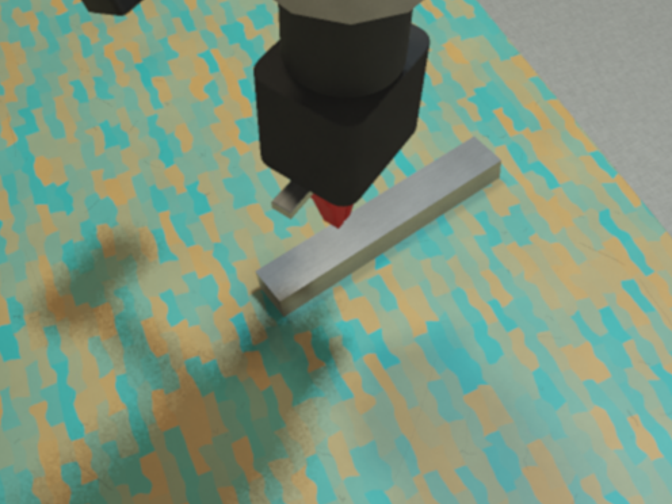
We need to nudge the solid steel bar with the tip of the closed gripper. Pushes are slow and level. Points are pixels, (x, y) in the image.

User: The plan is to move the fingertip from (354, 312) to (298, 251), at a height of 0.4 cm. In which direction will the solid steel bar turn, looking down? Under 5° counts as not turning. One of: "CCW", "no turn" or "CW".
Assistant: CW
